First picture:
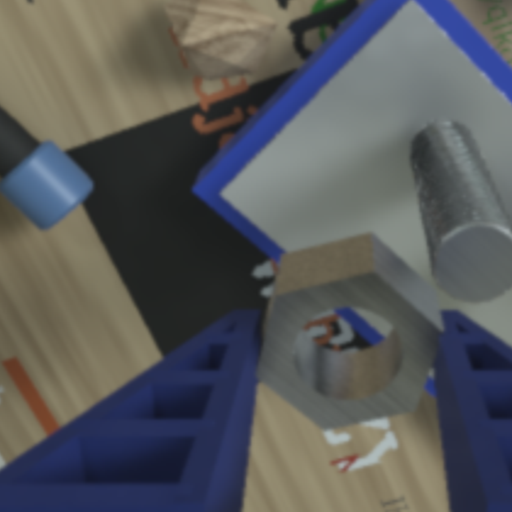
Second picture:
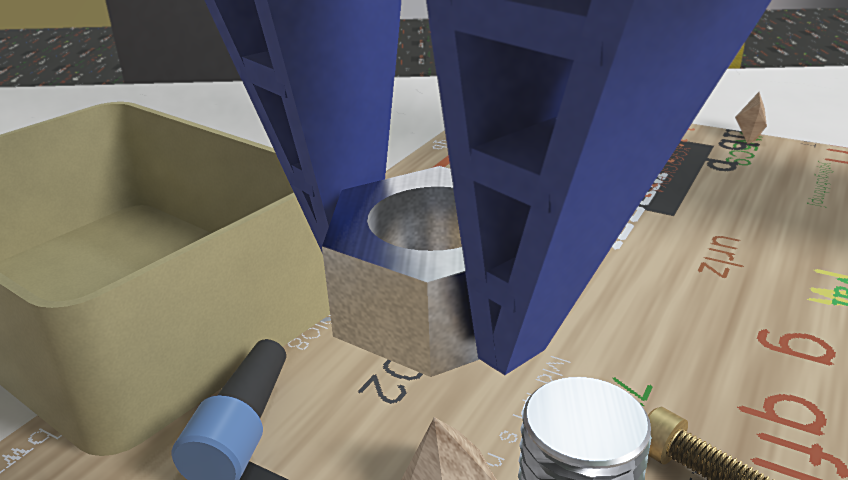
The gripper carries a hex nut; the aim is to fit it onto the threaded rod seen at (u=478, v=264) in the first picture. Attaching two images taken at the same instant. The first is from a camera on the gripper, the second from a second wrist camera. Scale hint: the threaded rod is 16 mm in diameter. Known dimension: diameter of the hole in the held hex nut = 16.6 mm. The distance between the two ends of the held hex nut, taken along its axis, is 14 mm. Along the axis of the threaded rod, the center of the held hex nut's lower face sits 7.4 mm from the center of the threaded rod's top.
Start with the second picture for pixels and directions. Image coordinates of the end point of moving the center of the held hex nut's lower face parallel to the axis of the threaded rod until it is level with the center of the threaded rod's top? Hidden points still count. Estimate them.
(437, 349)

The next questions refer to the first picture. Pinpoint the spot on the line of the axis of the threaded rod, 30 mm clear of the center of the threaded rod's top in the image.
(507, 360)

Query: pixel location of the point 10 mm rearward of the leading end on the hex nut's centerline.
(348, 342)

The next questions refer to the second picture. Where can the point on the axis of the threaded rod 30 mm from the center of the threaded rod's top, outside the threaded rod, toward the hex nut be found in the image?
(611, 196)

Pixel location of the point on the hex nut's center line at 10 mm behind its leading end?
(434, 241)

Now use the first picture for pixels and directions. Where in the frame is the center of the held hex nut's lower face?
(347, 309)

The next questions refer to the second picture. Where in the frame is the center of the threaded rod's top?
(586, 416)

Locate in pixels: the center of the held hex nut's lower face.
(436, 305)

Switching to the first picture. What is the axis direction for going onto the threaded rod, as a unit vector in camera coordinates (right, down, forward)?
[0.00, -0.45, 0.89]

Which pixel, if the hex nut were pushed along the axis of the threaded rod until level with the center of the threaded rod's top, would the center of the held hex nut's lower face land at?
(347, 288)

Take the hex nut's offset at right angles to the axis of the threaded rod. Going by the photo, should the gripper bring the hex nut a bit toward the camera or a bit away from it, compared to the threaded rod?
A bit toward the camera, 1 mm.
